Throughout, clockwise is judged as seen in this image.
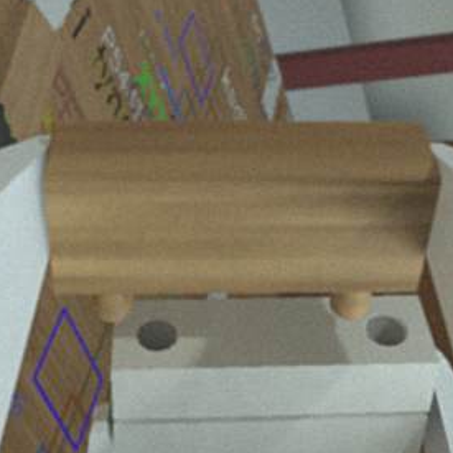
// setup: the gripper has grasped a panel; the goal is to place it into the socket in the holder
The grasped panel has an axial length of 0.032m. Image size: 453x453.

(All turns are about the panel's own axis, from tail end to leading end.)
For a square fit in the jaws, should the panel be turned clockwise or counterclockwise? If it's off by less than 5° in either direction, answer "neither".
neither
